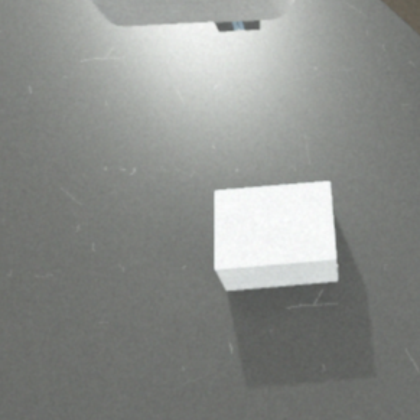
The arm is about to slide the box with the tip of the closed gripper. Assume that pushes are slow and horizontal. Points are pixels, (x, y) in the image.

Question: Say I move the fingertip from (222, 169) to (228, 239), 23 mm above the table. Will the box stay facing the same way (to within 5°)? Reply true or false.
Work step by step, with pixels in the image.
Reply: In the image, it goes mostly down.
The center of mass is at (277, 236).
The push's line passes left of the center of mass.
Pushing down, left of the center of mass, turns it counterclockwise.
Answer: false
